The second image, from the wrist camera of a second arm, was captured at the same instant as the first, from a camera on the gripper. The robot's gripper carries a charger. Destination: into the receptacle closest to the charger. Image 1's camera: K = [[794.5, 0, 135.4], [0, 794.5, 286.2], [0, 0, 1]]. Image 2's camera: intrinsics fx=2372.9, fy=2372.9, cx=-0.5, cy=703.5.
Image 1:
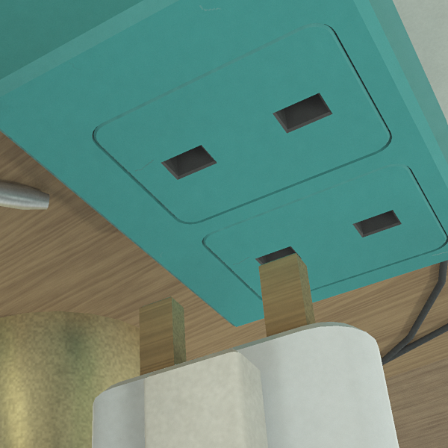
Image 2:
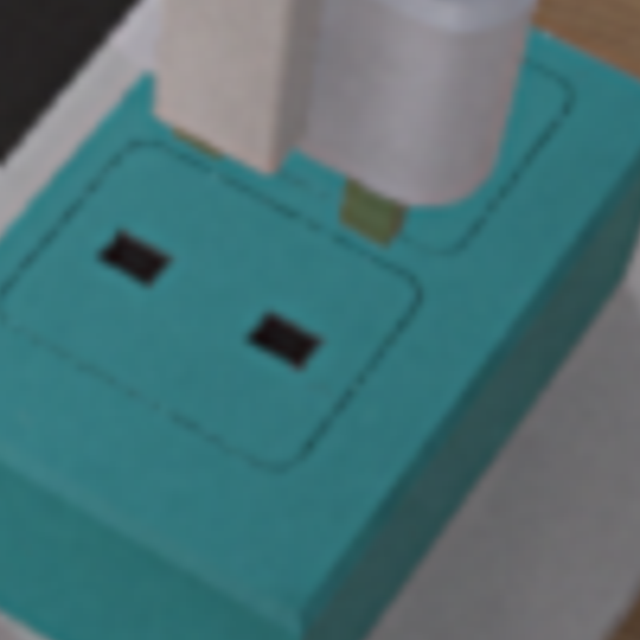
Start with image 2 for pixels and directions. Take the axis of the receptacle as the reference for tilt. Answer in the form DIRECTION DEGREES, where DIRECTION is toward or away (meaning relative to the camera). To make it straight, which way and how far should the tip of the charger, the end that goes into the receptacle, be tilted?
toward 3
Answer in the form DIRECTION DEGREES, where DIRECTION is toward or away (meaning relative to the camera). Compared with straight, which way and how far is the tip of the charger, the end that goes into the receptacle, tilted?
away 3
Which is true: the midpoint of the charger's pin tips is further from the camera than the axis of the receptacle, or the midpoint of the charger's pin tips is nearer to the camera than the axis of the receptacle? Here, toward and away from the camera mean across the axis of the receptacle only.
nearer
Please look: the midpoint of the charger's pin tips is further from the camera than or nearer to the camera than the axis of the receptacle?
nearer
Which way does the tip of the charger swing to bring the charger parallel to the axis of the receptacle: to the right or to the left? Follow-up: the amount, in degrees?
left, 1°
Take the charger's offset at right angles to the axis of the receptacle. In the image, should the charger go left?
Yes
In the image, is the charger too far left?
No
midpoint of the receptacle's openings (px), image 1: [243, 139]
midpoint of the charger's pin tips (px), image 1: [219, 285]
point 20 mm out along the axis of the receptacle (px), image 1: [257, 233]
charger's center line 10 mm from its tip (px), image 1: [223, 338]
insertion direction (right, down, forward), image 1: [-0.04, -0.86, 0.51]
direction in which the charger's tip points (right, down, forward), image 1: [-0.01, -0.83, 0.56]
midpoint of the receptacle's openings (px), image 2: [209, 298]
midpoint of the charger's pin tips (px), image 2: [287, 182]
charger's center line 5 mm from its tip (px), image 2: [290, 154]
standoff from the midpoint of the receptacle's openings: 26.9 mm
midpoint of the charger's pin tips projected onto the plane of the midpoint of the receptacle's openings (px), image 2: [262, 326]
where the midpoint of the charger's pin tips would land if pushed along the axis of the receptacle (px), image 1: [205, 156]
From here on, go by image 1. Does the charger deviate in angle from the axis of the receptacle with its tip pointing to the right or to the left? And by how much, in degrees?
right, 1°
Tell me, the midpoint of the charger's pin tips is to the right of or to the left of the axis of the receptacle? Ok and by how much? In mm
left, 7.1 mm
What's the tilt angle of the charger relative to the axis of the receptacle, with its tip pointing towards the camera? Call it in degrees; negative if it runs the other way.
-3
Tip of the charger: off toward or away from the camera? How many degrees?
Away, 3°
